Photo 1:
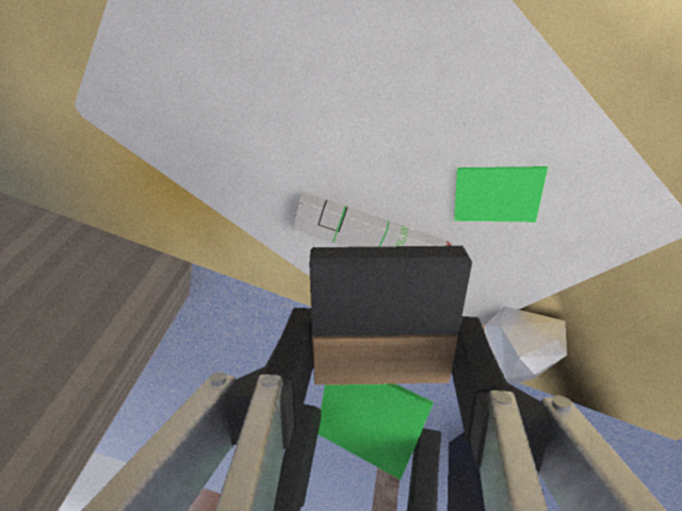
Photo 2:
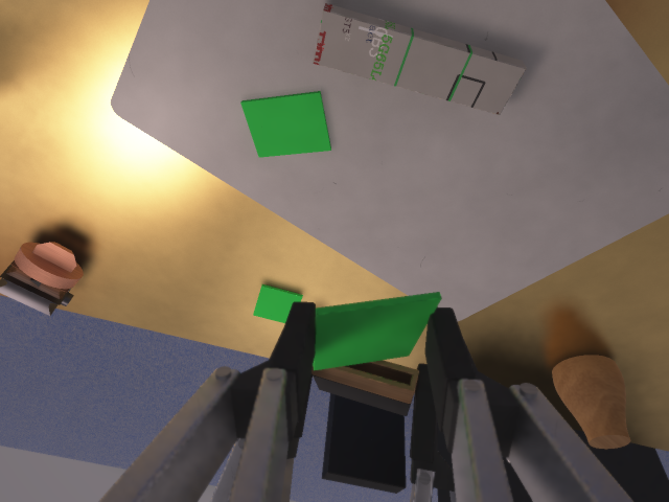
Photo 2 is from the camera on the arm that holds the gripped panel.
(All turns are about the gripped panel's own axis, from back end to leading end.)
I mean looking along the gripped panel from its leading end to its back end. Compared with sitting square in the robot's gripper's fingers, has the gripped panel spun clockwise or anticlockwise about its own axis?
clockwise

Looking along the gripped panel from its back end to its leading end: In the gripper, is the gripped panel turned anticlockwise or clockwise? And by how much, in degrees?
anticlockwise, 14.2 degrees

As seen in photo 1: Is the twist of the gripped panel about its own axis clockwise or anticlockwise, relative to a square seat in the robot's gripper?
clockwise

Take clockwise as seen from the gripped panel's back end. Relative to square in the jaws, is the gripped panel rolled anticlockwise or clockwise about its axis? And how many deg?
anticlockwise, 14.2 degrees
